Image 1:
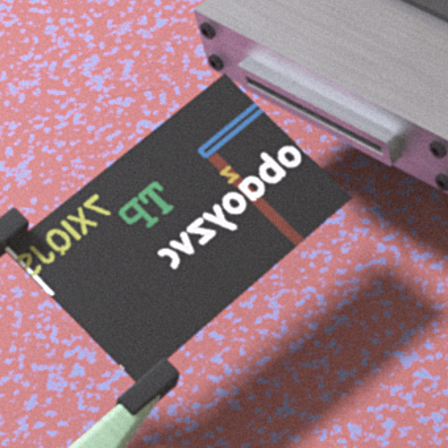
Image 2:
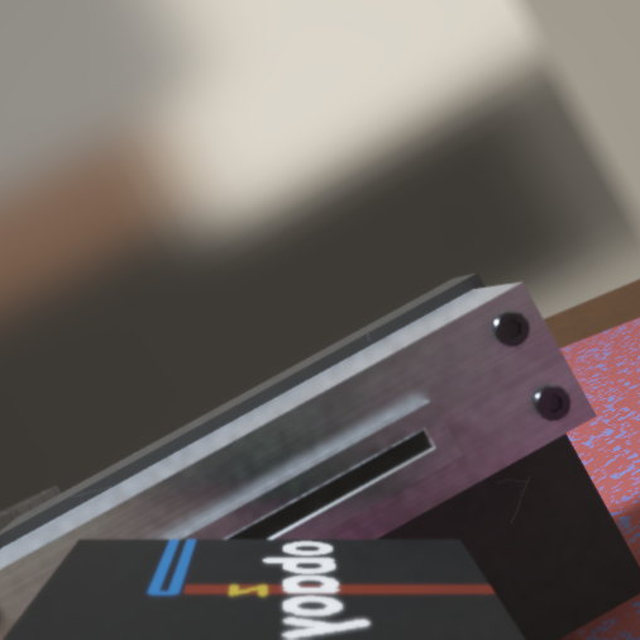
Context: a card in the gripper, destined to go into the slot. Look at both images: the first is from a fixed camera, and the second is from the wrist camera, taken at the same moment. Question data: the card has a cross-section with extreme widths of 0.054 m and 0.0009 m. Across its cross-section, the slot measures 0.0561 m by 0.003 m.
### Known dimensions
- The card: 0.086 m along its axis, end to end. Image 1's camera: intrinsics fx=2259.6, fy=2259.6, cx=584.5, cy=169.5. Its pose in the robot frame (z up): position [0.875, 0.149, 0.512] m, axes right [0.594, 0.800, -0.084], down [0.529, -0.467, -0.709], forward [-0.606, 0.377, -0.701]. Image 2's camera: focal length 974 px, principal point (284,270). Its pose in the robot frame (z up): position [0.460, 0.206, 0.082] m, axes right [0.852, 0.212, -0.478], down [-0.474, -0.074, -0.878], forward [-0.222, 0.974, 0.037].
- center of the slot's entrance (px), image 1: (312,114)
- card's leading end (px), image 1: (288,135)
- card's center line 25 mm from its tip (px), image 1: (227,186)
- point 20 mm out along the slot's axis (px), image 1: (266,153)
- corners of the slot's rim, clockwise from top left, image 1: (245,76), (380,147), (381,154), (247,83)
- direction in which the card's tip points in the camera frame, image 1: [0.64, -0.60, 0.48]
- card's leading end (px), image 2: (269,542)
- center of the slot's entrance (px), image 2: (268,527)
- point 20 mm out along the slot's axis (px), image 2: (268,559)
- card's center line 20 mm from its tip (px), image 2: (266,587)
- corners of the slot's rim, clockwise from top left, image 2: (102,608), (424,430), (433,447), (111,626)
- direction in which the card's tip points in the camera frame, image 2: [0.00, 0.00, 1.00]
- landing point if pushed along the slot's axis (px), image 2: (269,525)
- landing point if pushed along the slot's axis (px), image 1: (312,114)

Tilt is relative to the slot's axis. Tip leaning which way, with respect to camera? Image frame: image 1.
Toward the camera.

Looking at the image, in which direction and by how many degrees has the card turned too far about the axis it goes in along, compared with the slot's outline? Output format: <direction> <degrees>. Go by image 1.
clockwise 28.5

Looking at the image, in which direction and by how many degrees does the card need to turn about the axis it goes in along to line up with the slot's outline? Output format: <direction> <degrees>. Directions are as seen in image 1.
counterclockwise 28.5

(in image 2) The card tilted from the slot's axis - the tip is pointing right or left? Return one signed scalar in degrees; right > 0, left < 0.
0.8

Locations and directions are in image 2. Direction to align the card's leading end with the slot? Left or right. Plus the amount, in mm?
0.1 mm left
